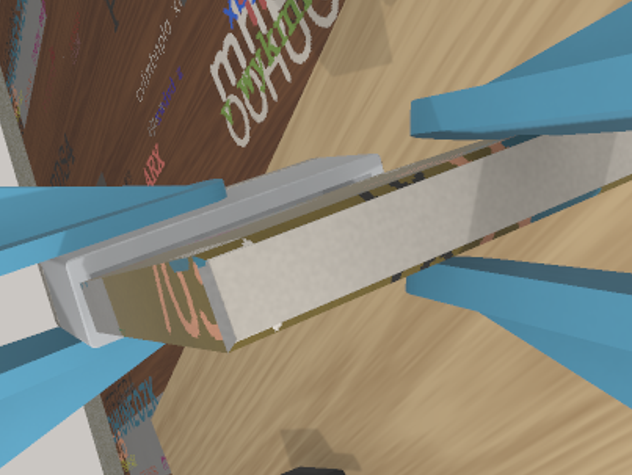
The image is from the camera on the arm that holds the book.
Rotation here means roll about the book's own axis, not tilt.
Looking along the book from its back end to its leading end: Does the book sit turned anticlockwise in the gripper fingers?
Yes
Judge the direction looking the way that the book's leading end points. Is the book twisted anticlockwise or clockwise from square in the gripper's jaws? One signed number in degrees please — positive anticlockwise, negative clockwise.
19
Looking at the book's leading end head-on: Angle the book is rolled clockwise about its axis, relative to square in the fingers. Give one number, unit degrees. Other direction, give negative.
19
